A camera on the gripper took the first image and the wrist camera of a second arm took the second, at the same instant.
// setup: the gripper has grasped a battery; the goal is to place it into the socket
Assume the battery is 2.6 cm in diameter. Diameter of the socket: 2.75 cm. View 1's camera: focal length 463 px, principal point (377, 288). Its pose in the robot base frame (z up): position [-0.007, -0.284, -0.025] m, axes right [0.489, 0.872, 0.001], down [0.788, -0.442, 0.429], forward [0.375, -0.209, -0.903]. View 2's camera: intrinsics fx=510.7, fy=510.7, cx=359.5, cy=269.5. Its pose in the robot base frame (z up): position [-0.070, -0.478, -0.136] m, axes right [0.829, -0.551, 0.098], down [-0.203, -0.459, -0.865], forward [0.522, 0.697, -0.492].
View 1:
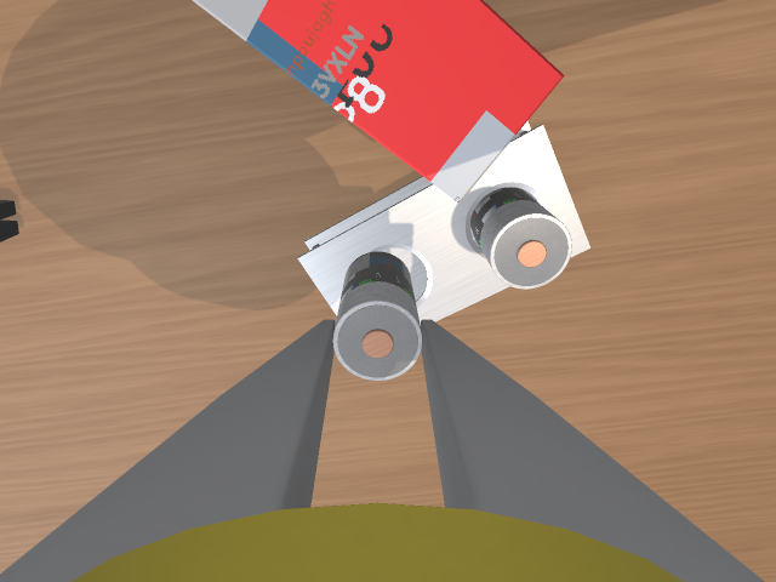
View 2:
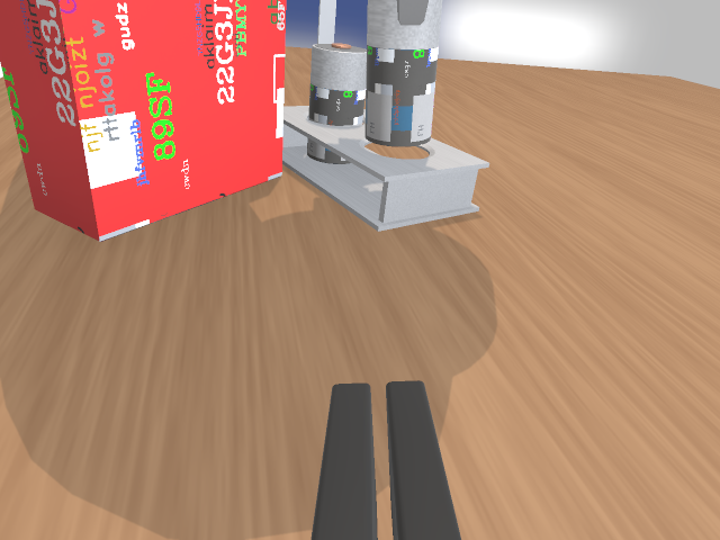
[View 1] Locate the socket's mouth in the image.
(393, 280)
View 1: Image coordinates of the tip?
(377, 283)
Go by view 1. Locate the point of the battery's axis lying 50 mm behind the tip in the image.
(377, 342)
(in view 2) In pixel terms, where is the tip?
(397, 138)
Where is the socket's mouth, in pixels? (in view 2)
(397, 147)
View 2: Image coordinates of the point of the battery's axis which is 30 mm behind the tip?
(401, 56)
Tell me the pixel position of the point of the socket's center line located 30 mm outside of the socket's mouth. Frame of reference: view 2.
(407, 70)
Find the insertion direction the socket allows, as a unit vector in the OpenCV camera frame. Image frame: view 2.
[-0.10, 0.87, 0.49]
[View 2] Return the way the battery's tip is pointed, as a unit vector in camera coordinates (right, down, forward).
[-0.01, 0.87, 0.50]
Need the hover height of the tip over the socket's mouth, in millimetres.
5.5 mm
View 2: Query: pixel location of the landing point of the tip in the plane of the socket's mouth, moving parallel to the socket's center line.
(395, 151)
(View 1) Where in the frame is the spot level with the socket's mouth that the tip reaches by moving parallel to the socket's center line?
(377, 277)
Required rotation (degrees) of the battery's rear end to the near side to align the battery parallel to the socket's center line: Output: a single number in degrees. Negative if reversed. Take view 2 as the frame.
-1
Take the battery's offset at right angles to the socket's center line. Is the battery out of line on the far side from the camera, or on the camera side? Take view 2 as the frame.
On the camera side, 6.6 mm.
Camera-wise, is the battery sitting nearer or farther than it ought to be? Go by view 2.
nearer
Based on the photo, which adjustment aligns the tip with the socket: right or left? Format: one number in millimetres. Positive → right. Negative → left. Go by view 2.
+0.3
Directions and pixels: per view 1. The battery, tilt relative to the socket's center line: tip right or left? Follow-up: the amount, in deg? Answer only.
0°
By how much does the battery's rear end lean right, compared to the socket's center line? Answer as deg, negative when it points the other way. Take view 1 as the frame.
0
